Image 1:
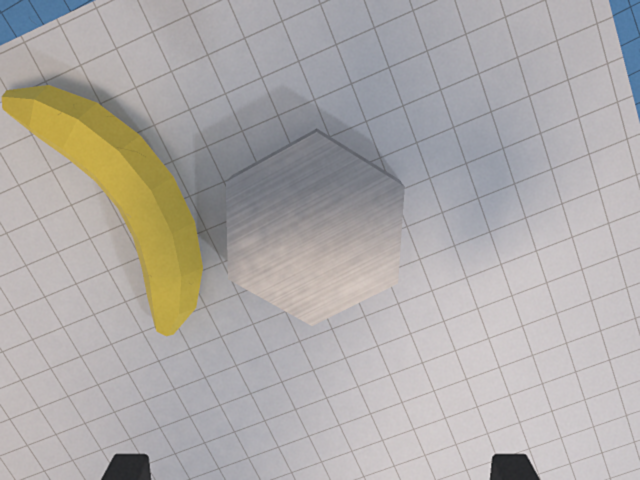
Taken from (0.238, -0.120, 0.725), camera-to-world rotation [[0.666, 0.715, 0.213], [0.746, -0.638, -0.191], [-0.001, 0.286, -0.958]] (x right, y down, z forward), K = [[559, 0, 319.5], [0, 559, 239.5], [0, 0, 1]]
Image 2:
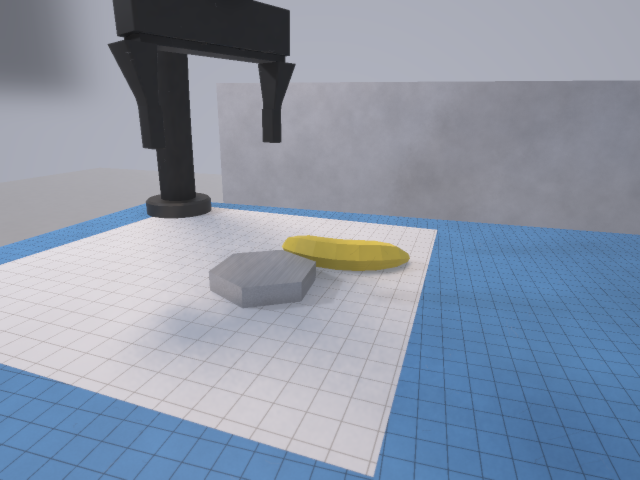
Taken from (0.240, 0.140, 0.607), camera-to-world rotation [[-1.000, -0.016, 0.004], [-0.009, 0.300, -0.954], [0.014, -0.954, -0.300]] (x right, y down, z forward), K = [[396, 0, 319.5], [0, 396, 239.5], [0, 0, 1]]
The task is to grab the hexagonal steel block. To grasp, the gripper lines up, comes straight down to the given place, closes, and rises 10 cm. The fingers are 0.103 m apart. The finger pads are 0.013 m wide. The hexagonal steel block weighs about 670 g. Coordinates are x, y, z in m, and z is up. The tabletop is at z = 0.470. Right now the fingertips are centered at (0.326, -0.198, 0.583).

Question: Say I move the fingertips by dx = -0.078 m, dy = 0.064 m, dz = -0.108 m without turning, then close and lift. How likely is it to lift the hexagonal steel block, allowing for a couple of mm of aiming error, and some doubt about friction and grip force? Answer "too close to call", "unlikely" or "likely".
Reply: unlikely

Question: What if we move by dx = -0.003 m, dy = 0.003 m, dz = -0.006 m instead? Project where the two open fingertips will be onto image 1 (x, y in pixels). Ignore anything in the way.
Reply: (156, 451) and (486, 451)

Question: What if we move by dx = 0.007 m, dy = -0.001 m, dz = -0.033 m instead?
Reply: (188, 425) and (471, 425)
